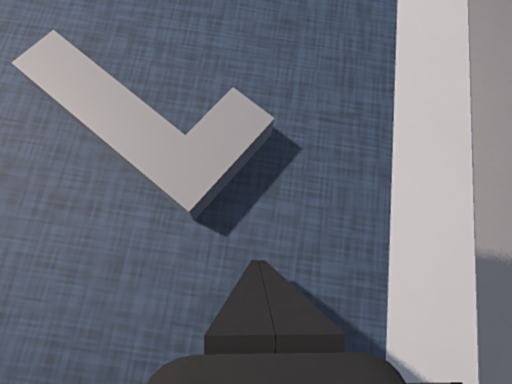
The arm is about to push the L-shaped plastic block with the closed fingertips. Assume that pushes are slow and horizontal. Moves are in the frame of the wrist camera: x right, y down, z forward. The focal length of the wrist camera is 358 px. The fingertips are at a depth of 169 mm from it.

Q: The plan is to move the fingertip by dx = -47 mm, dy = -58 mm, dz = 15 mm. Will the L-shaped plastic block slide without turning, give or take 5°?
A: Yes.

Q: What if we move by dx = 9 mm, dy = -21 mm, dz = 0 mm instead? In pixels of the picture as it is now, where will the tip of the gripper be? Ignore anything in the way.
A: (276, 228)
